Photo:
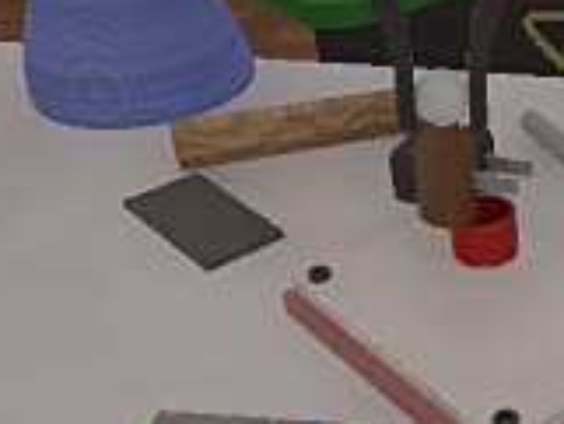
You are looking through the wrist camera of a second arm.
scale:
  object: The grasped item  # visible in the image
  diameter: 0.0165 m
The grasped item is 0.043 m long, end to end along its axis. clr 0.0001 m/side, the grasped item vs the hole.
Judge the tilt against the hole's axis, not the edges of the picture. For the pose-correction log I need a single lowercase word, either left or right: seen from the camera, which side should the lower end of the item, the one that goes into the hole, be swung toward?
right
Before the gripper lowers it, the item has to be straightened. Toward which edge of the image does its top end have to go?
Left
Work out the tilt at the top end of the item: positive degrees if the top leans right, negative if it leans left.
+4°
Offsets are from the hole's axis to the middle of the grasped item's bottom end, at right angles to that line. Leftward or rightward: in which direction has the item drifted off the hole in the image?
Leftward
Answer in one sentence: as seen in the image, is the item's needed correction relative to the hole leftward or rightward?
Its needed correction is rightward.
